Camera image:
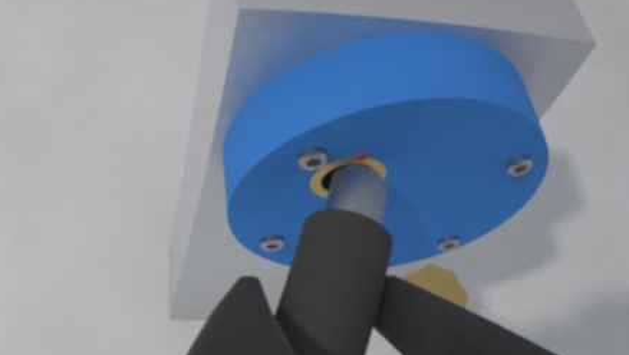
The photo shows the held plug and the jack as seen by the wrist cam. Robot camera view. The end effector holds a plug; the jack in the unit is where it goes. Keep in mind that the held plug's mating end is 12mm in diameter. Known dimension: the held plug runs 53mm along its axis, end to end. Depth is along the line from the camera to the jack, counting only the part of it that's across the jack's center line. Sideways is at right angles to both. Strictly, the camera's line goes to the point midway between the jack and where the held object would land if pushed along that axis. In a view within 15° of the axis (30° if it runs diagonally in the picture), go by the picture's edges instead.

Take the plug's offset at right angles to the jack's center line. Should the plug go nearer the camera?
No
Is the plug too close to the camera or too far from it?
Too close
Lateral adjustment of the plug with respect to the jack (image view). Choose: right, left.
Left
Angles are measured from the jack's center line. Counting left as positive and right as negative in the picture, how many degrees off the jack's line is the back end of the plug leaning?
20.4°
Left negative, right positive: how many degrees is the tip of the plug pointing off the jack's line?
20.4°
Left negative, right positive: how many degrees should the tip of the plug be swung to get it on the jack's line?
-20.4°
